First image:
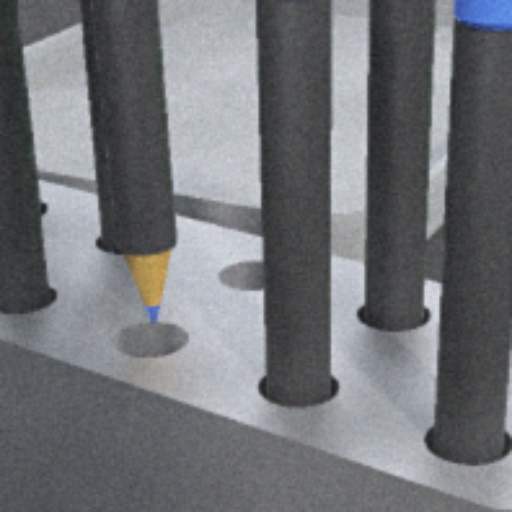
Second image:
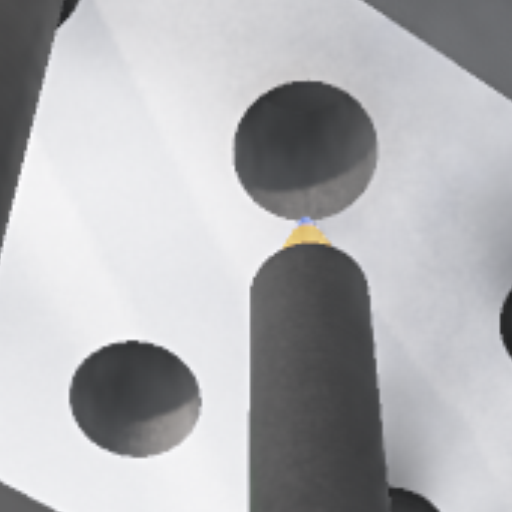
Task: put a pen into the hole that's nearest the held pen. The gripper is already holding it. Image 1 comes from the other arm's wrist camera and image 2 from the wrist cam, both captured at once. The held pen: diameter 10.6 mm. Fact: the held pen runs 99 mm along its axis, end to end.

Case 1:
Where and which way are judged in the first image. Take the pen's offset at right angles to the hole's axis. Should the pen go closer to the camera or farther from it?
Closer

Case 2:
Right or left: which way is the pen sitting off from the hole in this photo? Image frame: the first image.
right
